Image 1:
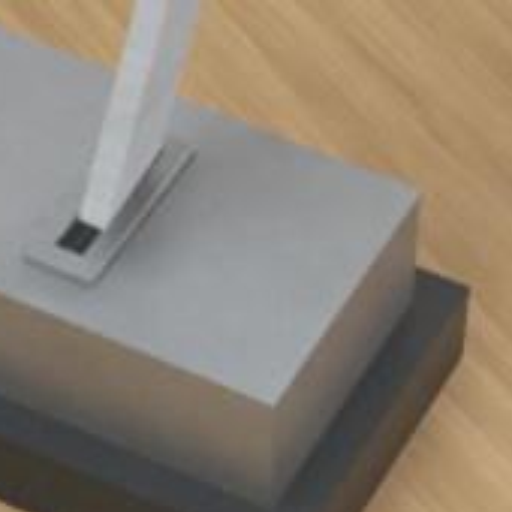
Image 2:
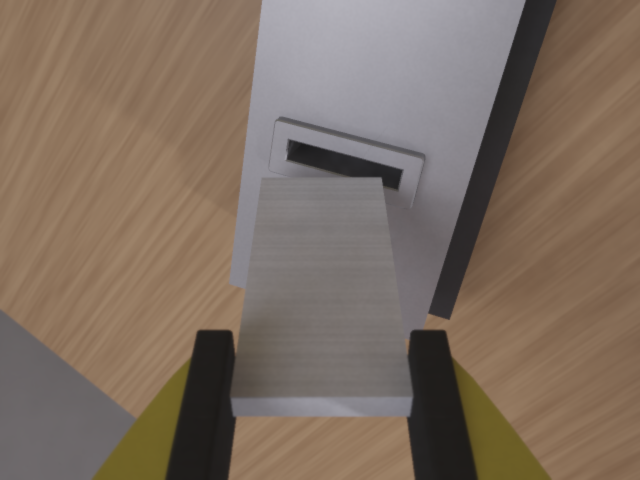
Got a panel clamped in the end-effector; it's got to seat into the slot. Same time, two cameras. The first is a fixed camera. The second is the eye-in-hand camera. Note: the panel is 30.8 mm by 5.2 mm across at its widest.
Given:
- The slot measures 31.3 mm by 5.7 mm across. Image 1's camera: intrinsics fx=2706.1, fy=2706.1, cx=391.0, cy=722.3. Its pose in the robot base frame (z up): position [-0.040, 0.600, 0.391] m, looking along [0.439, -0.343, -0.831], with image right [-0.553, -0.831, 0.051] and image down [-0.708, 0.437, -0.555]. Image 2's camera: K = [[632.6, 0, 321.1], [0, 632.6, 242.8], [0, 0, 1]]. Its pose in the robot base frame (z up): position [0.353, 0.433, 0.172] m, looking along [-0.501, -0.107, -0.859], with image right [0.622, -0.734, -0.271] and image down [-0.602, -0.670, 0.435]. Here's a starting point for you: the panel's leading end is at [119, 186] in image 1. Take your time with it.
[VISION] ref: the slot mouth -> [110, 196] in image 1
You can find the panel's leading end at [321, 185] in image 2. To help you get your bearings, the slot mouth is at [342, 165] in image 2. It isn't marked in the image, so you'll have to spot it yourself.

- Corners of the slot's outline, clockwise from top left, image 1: [137, 139], [163, 149], [81, 254], [55, 243]
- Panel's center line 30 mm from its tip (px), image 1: [157, 48]
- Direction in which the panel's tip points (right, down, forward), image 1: [-0.29, 0.69, 0.66]
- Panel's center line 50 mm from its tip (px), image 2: [321, 320]
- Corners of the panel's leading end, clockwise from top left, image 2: [261, 176], [381, 176], [380, 193], [262, 193]
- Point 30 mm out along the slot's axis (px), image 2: [310, 208]
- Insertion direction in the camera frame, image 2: [0.27, -0.43, 0.86]
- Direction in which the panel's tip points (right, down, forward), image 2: [0.00, -0.60, 0.80]
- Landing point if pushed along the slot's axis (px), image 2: [328, 175]
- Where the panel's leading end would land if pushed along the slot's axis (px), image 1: [120, 214]

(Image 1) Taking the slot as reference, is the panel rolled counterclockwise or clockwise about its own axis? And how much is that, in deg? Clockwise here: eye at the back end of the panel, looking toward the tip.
Counterclockwise, 9°

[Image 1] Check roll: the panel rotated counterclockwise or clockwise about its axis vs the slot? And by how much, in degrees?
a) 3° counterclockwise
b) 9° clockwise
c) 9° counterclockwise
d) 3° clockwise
c

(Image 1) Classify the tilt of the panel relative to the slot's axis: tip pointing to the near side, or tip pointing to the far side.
Near side

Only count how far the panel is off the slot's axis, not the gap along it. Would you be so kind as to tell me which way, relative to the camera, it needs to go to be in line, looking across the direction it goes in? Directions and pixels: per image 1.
Away from the camera

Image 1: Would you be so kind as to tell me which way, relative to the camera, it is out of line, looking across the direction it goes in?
Toward the camera

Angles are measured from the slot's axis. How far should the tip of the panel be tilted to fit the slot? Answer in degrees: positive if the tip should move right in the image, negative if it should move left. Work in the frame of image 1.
+15°

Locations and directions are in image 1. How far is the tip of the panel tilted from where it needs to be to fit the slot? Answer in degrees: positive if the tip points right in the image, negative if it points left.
-15°
